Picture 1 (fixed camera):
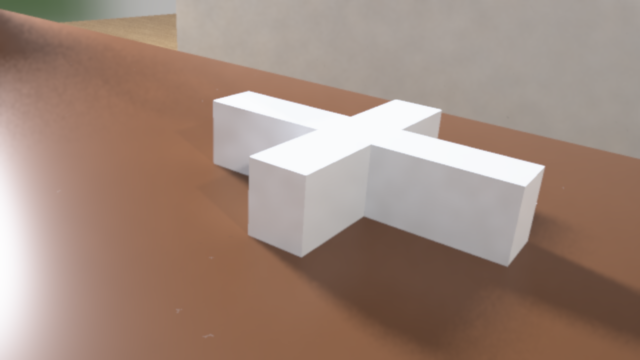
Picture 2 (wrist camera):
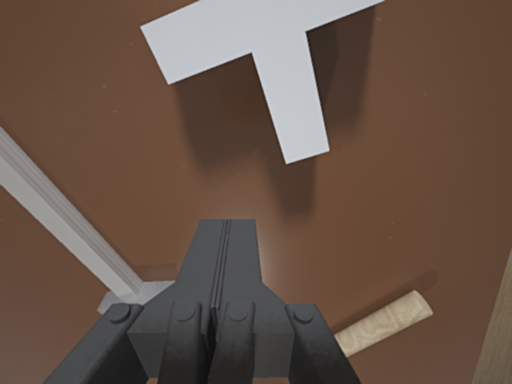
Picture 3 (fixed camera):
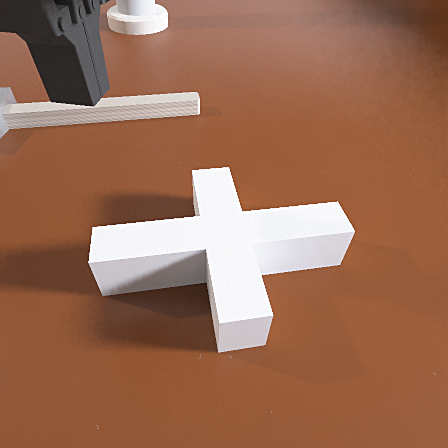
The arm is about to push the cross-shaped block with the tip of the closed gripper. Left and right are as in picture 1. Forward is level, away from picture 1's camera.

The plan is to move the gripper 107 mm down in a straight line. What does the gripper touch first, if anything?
The table
